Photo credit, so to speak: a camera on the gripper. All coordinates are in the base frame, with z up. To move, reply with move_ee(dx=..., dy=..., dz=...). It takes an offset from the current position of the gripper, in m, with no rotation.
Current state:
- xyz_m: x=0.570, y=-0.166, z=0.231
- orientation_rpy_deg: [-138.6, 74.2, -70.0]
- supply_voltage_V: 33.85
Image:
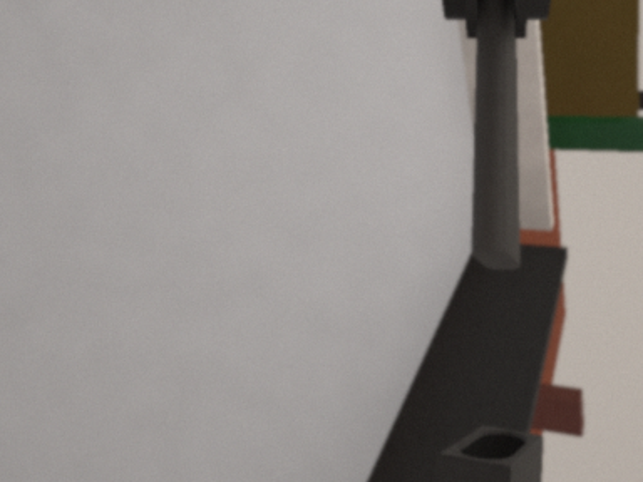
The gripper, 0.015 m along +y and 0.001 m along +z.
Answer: move_ee(dx=0.000, dy=0.015, dz=0.001)
